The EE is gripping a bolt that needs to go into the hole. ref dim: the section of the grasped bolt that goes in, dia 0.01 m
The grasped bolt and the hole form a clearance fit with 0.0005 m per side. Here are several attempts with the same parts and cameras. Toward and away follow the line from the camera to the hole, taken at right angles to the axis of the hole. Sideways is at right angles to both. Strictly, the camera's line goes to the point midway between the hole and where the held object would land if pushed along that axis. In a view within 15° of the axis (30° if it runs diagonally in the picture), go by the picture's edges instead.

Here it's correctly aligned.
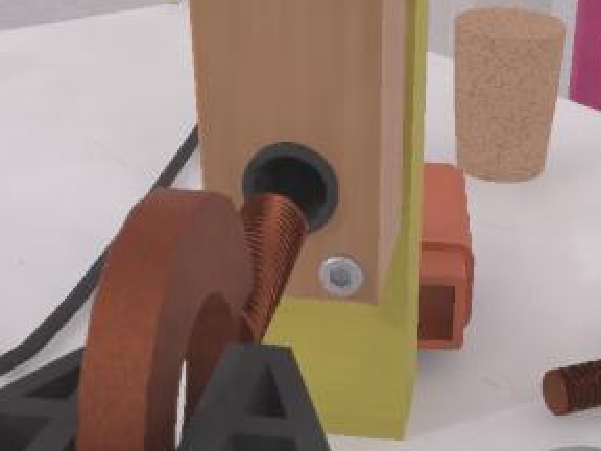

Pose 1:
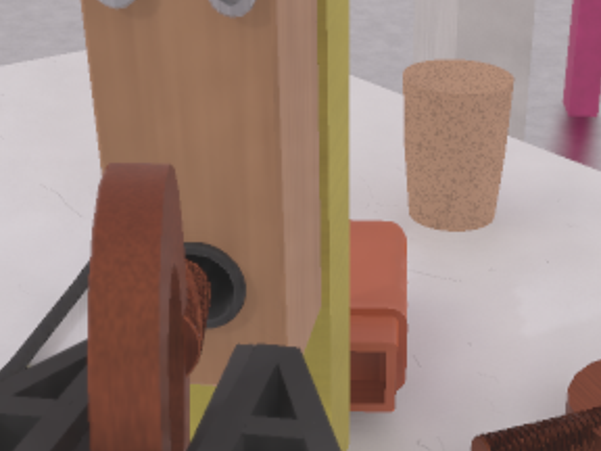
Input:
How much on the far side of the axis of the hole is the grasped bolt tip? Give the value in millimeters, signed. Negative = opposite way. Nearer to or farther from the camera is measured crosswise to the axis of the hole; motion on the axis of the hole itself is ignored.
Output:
-4.4
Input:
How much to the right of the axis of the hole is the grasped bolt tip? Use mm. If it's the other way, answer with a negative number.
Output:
-2.6
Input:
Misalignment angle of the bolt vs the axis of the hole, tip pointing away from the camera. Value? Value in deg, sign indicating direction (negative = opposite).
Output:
20
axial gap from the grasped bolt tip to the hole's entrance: 10.5 mm

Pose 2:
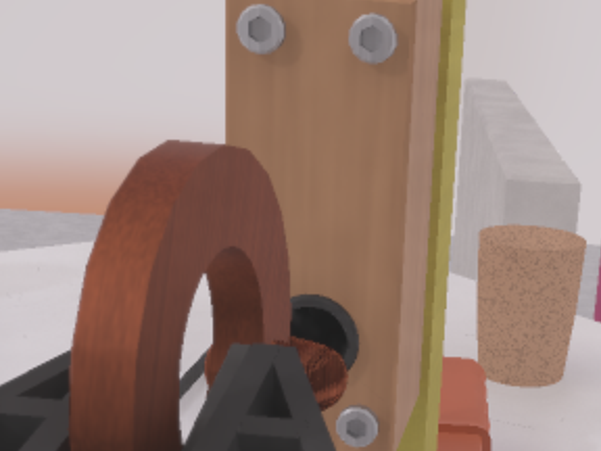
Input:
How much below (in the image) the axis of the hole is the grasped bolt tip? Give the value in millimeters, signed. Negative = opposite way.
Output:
2.4
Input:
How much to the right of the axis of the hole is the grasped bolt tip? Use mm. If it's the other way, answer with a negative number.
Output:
2.5
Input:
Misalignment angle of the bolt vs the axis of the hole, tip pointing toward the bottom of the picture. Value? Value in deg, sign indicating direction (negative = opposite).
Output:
21
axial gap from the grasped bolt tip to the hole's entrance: 8.9 mm

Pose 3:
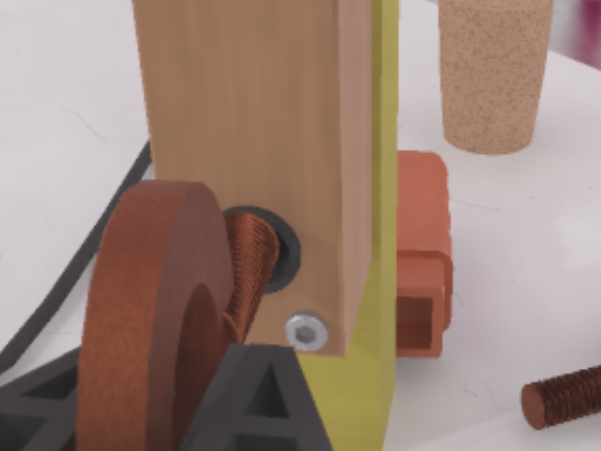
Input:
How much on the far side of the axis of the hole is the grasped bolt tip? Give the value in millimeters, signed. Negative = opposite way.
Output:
-3.6
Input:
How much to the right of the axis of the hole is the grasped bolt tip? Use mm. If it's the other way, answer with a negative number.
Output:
-1.4
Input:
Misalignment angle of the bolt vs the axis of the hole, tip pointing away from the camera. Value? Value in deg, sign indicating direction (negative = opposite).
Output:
11
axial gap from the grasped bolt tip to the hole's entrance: 3.7 mm

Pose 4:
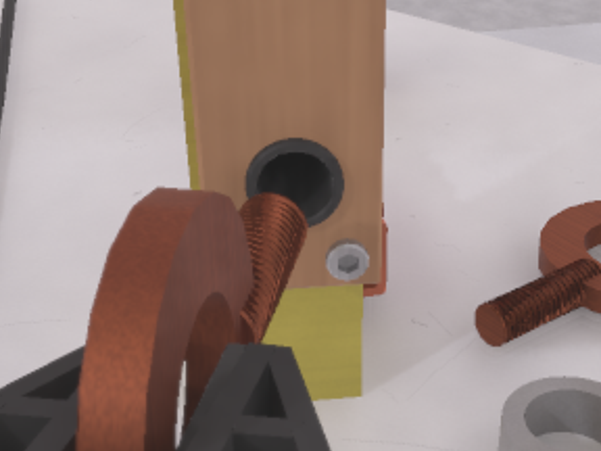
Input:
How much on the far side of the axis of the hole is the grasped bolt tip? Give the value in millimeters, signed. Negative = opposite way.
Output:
0.1
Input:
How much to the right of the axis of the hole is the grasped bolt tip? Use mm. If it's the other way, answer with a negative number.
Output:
-4.1
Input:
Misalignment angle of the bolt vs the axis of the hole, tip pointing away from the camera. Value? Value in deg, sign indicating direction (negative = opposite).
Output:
8
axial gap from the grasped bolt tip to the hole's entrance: 9.2 mm

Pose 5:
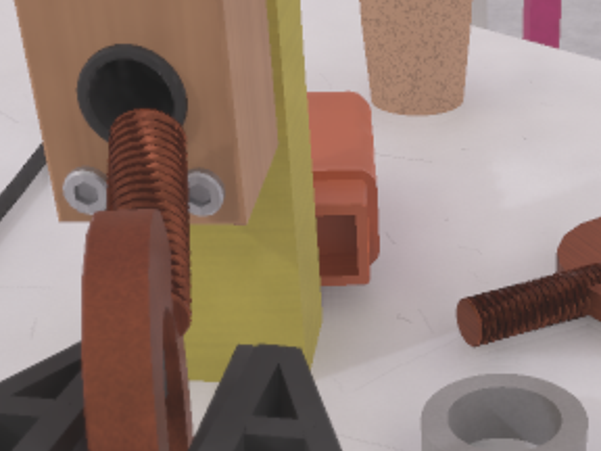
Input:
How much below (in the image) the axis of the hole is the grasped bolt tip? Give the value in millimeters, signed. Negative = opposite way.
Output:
3.5
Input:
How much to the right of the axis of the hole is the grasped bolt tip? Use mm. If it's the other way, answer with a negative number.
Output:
2.6
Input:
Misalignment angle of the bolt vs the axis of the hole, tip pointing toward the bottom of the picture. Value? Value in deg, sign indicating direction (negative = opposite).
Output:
-19
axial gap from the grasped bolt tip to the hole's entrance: 3.5 mm

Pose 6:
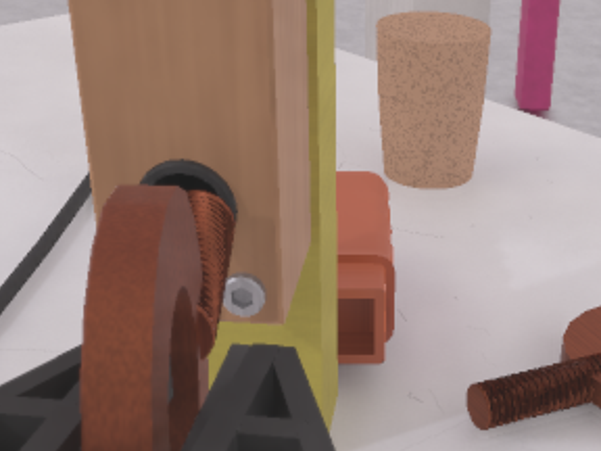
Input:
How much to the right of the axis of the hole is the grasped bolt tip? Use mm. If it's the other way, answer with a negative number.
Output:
2.4
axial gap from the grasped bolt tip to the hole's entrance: 3.4 mm

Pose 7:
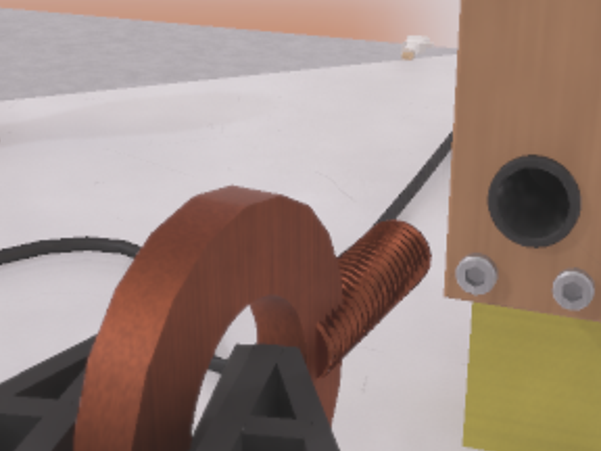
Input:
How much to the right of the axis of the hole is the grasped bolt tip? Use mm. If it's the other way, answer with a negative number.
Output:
-14.4
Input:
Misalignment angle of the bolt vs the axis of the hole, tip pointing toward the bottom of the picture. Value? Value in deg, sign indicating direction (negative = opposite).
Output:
0
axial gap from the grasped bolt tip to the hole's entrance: 21.4 mm
